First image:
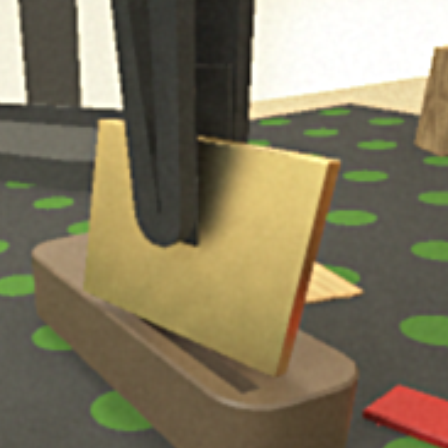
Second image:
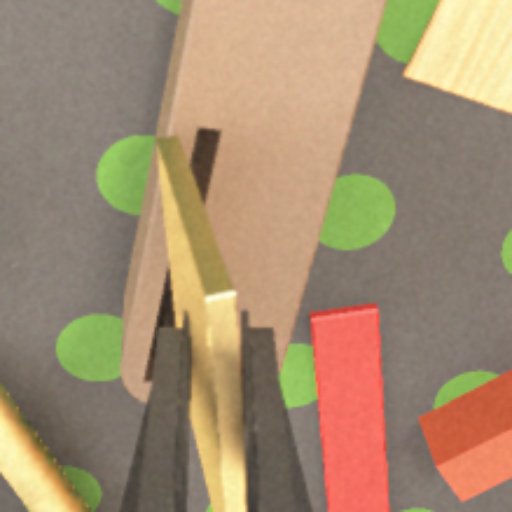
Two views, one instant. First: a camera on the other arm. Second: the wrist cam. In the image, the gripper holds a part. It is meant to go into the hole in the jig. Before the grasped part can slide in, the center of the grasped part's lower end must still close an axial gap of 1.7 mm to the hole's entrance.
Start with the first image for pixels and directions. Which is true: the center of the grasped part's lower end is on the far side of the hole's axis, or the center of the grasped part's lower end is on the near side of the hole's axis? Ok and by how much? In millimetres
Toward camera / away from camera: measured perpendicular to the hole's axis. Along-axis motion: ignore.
far side, 0.1 mm

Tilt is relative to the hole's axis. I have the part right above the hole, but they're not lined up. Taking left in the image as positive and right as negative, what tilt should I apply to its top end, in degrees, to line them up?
8°

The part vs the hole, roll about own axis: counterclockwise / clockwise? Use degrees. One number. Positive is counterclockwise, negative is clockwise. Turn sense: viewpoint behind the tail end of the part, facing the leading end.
15

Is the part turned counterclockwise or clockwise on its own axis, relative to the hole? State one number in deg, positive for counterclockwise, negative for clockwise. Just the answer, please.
15

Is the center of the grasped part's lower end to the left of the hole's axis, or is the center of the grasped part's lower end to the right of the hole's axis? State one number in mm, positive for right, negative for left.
0.0

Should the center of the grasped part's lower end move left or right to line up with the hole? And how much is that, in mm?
0.0 mm

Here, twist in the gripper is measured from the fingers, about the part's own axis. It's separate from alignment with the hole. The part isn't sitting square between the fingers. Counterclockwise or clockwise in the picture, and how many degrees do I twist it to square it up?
Clockwise, 4°

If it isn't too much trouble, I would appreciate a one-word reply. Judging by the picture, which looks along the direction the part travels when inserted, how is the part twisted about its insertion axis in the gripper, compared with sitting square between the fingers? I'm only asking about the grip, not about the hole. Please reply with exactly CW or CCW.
CCW

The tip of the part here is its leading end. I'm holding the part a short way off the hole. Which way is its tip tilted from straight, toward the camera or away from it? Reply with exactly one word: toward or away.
toward

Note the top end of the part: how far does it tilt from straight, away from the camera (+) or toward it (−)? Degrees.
5°
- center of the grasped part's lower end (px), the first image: (172, 327)
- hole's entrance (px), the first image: (172, 334)
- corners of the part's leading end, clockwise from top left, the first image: (82, 291), (94, 288), (286, 374), (274, 378)
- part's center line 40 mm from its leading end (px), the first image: (201, 154)
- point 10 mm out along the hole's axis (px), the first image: (173, 295)
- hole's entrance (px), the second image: (180, 263)
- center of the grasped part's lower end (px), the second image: (180, 268)
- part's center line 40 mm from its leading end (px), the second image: (228, 436)
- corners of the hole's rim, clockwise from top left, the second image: (197, 126), (222, 130), (164, 384), (143, 381)
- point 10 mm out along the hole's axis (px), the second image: (181, 297)
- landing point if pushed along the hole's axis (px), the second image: (180, 263)
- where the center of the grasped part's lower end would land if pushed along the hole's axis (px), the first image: (172, 334)
